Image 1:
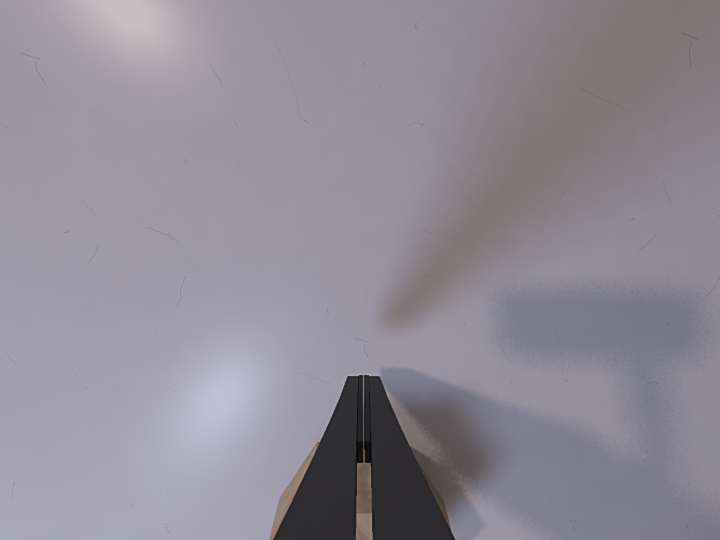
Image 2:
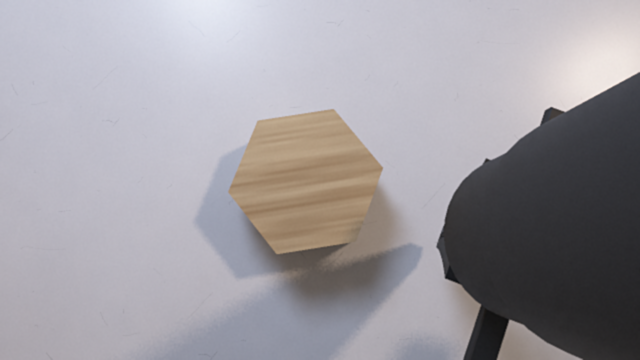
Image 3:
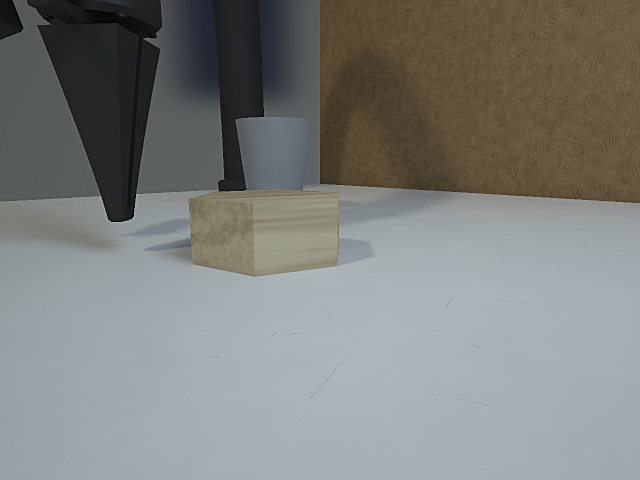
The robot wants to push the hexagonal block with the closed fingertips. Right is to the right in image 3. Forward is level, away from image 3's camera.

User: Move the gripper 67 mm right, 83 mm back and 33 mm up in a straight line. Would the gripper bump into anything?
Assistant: No.
